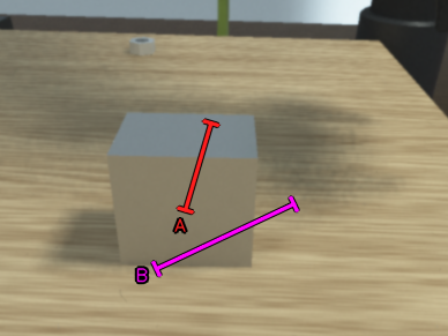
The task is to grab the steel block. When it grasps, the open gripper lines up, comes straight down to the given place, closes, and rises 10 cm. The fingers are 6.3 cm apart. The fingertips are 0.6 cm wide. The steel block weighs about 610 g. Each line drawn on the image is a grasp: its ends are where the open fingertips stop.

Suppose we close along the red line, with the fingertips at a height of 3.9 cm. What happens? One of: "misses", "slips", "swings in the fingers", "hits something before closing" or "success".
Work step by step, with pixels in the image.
Open fingertips: (185, 210) and (211, 123)
Way in: clear.
The fingers overlap it by 0.7 cm from their tips.
Width at the pads: 3.4 cm
Once gripped, the pads press on it head-on.
Weight: about 610 g
Center of mass: (188, 189), 0.5 cm horizontally from the middle of where it's gripped
The pads can hold that.
Answer: success
